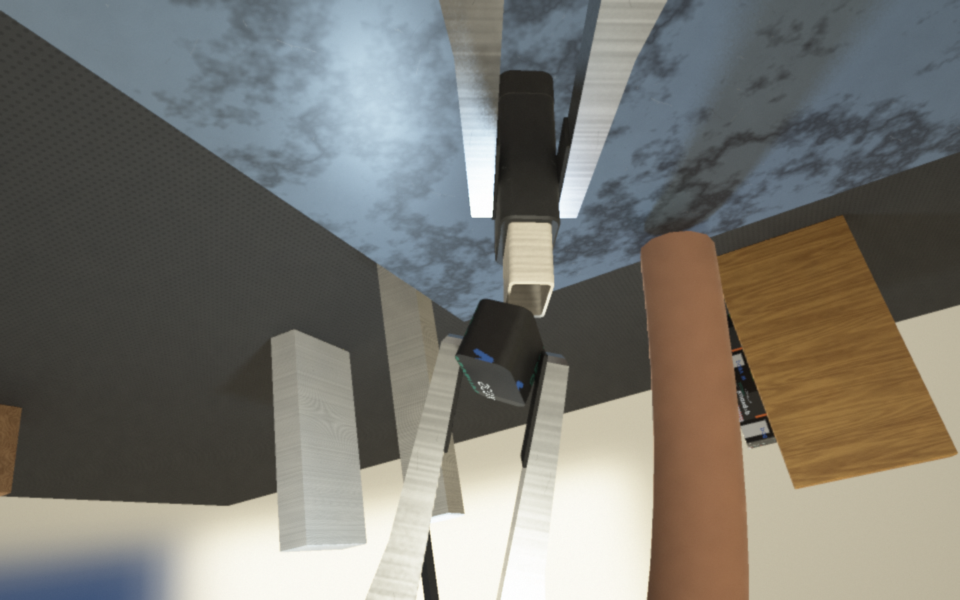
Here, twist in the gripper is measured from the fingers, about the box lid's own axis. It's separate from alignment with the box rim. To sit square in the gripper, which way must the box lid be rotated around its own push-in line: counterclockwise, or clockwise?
It must be rotated clockwise, by 19 degrees.

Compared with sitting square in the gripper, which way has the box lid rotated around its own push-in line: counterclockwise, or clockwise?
It has rotated counterclockwise, by 19 degrees.

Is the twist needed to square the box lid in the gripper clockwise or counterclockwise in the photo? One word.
clockwise

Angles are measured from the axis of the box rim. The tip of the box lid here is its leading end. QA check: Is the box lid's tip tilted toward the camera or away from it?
The tip is tilted 4° away from the camera.

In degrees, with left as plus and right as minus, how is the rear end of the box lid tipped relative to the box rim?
+21°

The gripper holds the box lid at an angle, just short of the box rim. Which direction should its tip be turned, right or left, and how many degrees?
Left, 21 degrees

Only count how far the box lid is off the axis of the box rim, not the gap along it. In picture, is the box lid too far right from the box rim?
No

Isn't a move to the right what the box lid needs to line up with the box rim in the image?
Yes

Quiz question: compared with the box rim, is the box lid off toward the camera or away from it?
Away from it

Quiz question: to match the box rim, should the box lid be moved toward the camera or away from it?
Toward it

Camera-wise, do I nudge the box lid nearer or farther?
nearer

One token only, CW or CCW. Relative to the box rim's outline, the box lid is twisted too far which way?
CCW
